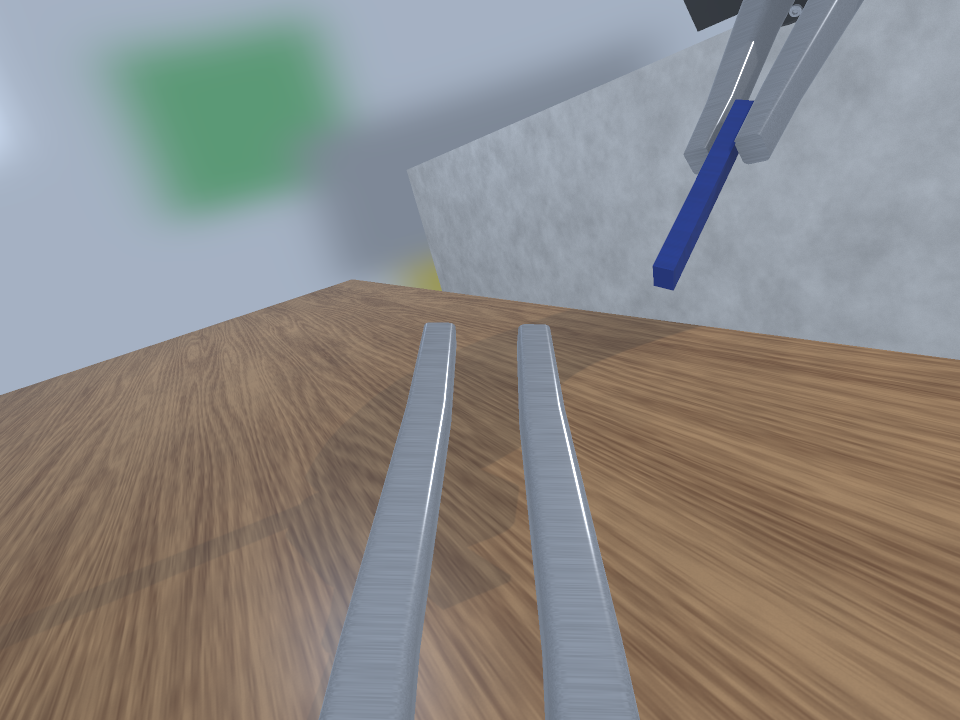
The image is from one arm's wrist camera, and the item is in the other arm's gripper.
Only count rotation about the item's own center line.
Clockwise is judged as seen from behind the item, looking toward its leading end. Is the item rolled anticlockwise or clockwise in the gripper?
Anticlockwise
